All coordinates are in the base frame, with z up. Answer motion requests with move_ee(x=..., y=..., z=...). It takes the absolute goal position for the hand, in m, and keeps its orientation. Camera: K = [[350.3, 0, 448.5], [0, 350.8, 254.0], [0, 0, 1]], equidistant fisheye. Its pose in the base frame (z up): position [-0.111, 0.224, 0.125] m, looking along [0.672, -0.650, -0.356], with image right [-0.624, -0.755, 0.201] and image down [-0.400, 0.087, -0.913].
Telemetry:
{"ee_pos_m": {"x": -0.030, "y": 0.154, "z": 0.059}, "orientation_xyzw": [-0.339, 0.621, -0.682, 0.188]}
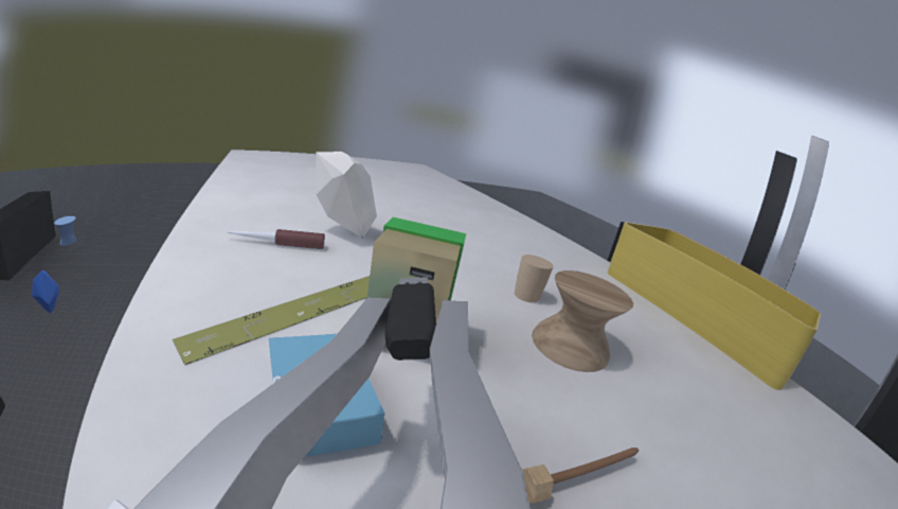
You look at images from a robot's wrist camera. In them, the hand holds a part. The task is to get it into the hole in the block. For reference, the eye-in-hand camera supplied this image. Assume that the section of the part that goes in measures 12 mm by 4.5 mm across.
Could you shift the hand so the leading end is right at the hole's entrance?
move_ee(x=-0.017, y=0.140, z=0.055)
